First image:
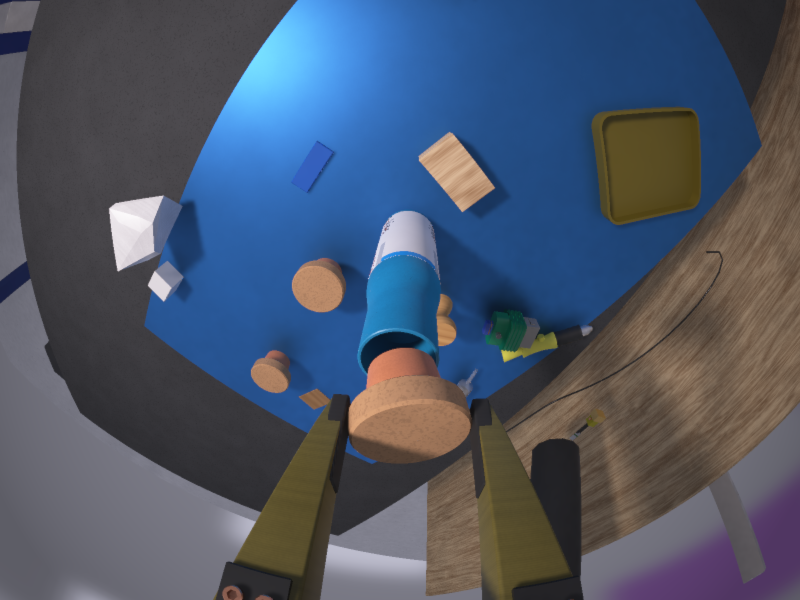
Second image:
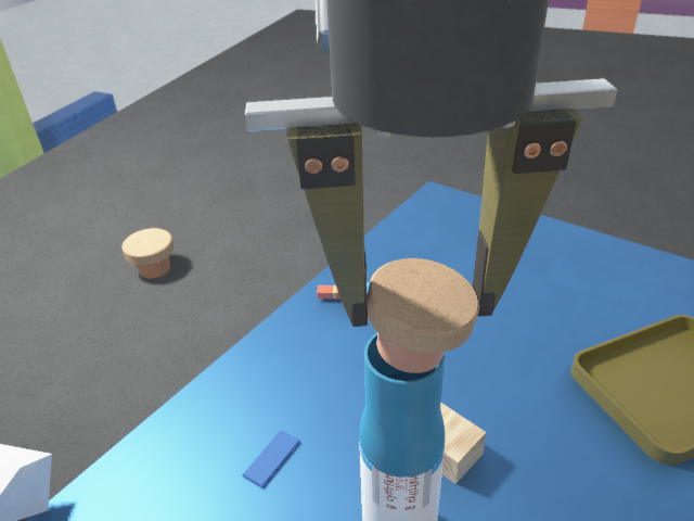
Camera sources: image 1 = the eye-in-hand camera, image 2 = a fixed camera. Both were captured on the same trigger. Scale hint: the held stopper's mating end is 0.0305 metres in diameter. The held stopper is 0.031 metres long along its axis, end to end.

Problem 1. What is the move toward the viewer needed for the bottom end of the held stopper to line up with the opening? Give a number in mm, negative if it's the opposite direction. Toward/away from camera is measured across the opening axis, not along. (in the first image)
1.5

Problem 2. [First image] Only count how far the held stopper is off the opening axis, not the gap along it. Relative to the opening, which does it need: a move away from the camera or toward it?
toward
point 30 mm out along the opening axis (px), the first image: x=393, y=420
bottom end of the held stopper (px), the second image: x=409, y=347
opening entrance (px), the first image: x=398, y=361
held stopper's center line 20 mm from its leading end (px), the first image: x=408, y=413
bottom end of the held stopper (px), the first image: x=402, y=372
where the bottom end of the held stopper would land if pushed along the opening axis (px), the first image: x=402, y=364

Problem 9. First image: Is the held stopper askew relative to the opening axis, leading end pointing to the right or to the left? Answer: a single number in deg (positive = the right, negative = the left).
-9

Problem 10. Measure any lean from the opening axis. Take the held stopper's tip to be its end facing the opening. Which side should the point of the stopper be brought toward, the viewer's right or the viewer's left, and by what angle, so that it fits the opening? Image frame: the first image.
The viewer's right, 9°
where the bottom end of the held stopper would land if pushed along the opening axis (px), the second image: x=409, y=355
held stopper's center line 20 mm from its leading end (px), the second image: x=419, y=312
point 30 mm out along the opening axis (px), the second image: x=406, y=298
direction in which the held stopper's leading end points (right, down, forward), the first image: [-0.10, -0.58, 0.81]
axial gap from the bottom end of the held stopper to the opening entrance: 4.7 mm
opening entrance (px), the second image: x=404, y=352

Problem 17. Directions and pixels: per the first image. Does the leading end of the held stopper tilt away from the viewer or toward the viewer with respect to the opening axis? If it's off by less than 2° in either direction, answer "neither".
toward

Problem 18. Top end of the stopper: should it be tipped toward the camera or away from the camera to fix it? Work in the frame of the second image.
away

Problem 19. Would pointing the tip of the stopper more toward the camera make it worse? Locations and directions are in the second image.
No
